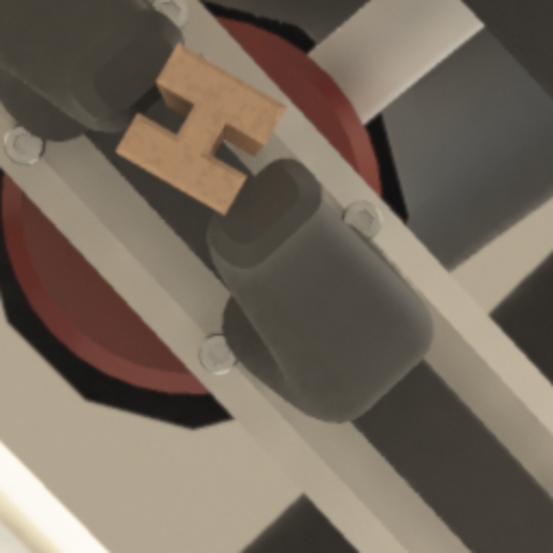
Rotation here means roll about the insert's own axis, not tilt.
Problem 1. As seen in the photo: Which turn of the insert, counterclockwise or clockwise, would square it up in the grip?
clockwise
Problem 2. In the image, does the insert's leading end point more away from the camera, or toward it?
toward
